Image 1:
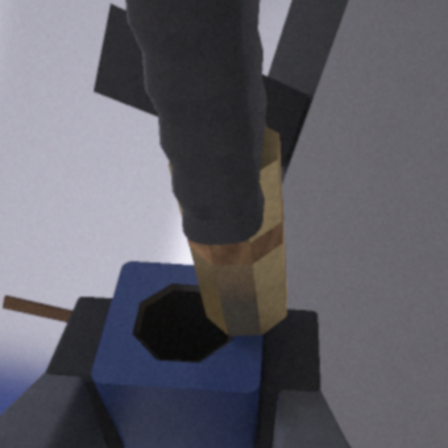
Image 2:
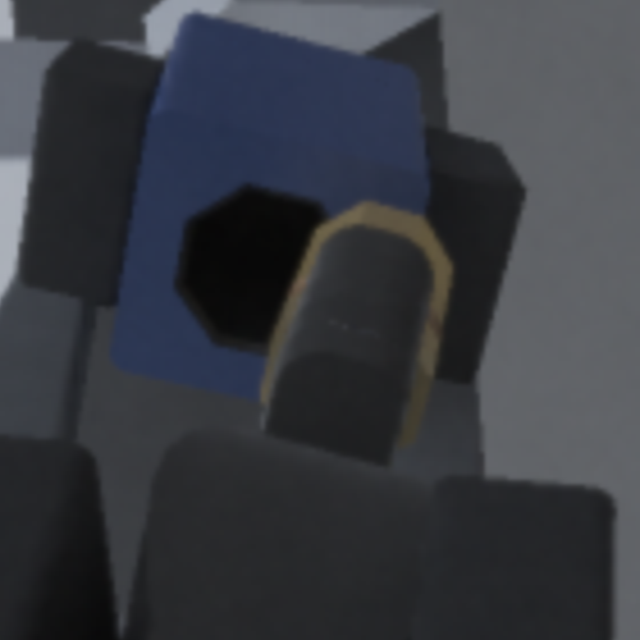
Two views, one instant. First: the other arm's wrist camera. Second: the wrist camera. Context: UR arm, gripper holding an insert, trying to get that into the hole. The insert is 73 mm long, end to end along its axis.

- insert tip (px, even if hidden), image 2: [378, 272]
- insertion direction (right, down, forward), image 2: [-0.05, -0.58, 0.81]
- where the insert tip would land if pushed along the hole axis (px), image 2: [378, 268]
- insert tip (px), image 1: [247, 306]
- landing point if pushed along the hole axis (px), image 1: [247, 310]

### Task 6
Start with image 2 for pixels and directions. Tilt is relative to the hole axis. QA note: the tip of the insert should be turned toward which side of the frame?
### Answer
Left

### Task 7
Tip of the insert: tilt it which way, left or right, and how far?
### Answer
6° to the left

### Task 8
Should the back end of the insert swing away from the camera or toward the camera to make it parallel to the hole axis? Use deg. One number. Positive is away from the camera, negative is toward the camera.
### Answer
2
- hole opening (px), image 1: [185, 321]
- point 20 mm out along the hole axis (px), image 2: [251, 401]
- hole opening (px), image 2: [265, 274]

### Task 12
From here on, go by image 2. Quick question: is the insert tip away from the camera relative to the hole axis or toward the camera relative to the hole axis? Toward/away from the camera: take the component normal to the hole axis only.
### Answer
toward

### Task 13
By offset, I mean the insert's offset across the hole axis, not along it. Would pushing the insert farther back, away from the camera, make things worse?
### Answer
No
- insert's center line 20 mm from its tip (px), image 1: [225, 157]
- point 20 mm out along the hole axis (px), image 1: [164, 178]
